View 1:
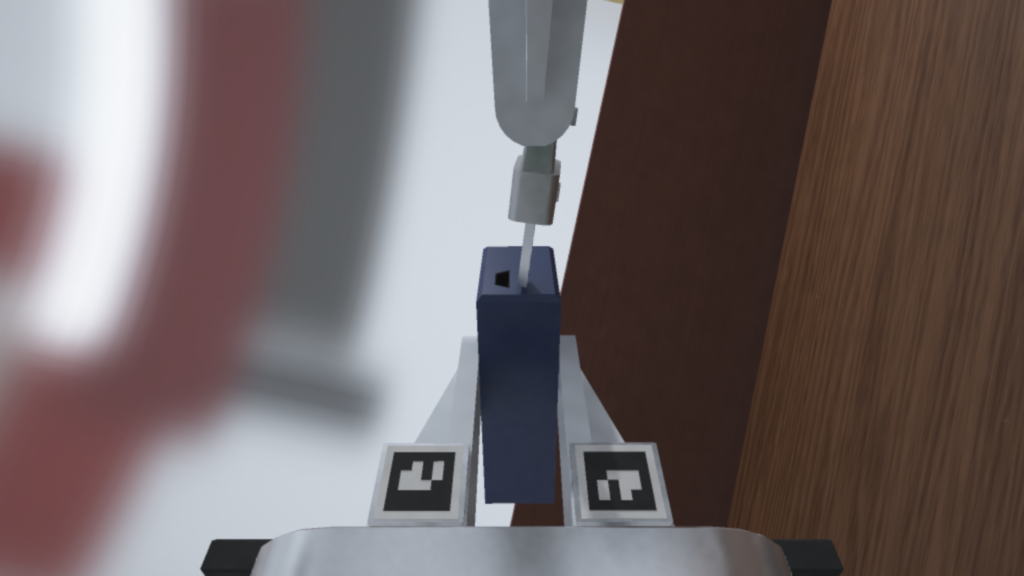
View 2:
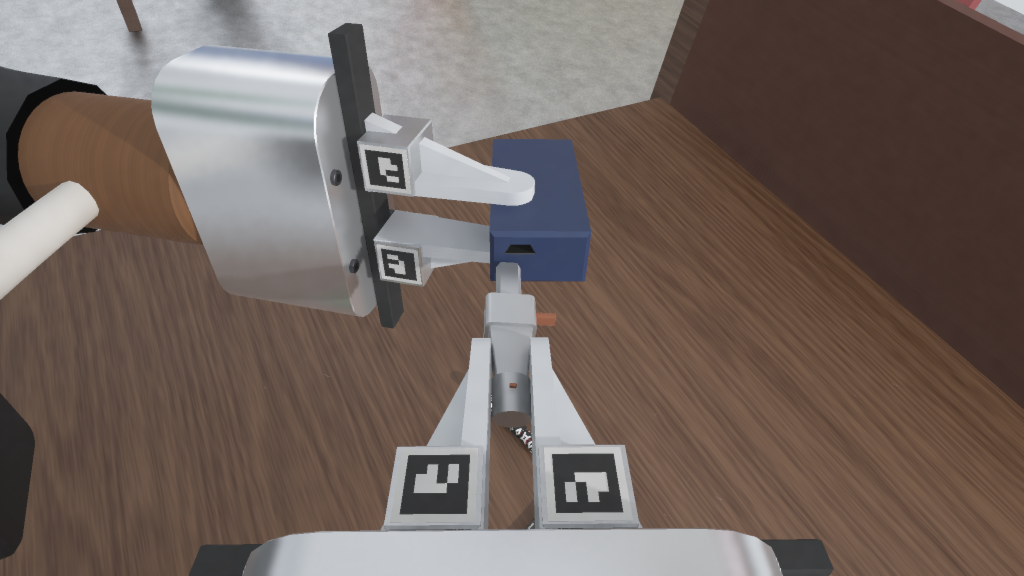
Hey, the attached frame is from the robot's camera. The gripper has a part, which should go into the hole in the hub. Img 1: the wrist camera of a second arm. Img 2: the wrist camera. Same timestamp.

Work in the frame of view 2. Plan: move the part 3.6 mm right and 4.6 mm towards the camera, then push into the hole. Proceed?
No. Swing the part's rear end 7 degrees towards the camera, pivoting on its tip. Twist it 5 degrees counterclockwise, as seen from its rear end. Then make that move, and guide it straight in.
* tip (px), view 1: (522, 280)
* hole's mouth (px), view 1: (502, 278)
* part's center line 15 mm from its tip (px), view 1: (531, 218)
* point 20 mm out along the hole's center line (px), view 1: (500, 196)
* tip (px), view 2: (508, 264)
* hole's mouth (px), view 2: (520, 249)
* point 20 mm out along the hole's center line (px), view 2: (521, 292)
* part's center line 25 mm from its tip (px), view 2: (509, 328)
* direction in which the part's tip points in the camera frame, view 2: [-0.02, -0.72, 0.69]
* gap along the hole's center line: 1.3 mm
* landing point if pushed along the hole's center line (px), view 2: (508, 262)
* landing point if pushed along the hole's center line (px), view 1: (522, 285)

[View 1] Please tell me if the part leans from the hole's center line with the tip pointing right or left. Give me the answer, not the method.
left

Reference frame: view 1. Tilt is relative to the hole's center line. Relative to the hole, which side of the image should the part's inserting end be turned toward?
Right

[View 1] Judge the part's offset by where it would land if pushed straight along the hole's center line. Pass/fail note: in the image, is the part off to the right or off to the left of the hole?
Off to the right

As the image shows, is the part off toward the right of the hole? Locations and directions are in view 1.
Yes

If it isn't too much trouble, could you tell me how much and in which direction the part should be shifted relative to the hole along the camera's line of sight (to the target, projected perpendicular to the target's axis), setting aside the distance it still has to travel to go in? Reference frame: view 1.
3.5 mm away from the camera
